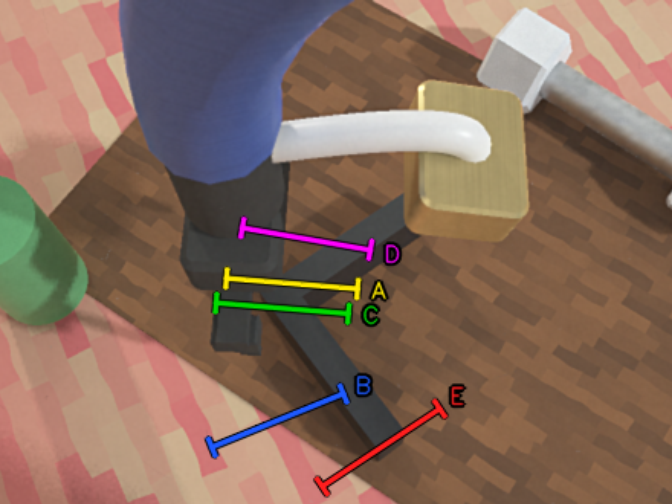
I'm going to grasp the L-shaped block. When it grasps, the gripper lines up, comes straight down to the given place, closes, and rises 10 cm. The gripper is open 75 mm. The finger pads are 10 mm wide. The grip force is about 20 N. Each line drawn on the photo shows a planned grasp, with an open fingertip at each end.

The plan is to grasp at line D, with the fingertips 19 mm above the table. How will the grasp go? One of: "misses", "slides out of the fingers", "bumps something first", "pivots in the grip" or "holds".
bumps something first
